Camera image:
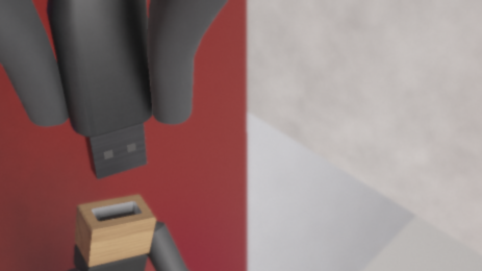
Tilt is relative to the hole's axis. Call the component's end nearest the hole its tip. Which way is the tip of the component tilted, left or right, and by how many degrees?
Right, 13 degrees
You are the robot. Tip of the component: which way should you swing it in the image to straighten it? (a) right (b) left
b
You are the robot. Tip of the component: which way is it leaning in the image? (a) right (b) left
a
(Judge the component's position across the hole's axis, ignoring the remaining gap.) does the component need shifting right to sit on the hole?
yes
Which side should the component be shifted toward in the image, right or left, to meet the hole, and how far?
Right, 1.0 mm
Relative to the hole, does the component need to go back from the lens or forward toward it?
Back from the lens, 6.3 mm.
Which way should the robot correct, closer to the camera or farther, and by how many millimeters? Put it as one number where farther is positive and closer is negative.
+6.3 mm
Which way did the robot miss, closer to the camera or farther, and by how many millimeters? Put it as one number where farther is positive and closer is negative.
-6.3 mm
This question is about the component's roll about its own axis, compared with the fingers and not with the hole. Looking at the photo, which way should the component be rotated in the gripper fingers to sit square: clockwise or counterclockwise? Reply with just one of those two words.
clockwise
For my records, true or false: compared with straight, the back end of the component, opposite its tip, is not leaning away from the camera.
True
